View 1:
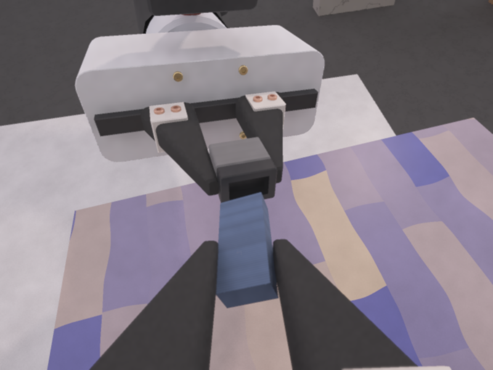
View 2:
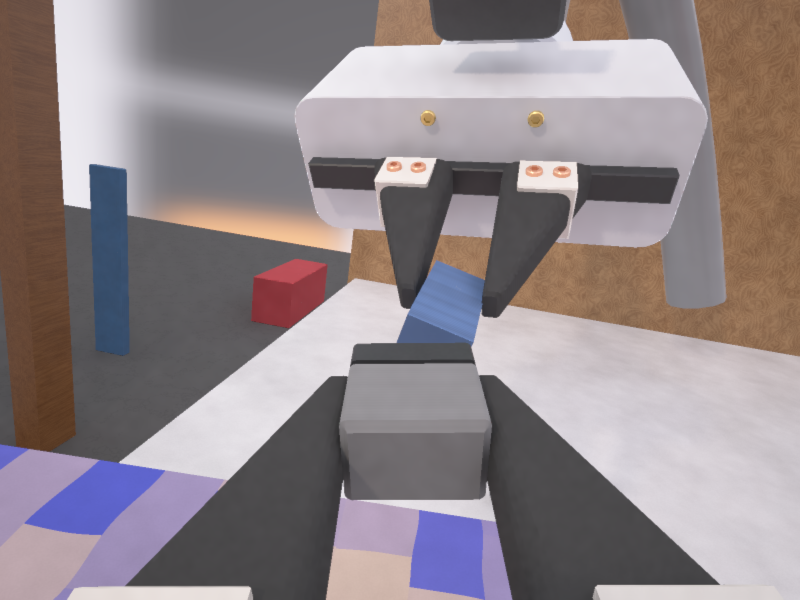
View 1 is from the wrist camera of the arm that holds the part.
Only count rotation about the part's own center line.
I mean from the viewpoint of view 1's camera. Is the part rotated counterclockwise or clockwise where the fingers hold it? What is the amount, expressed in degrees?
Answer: 19 deg counterclockwise

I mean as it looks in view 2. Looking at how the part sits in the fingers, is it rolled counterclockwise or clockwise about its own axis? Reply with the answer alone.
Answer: Clockwise

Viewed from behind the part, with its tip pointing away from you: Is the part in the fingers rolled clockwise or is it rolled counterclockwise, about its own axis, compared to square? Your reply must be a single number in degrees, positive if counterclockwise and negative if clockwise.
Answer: +19
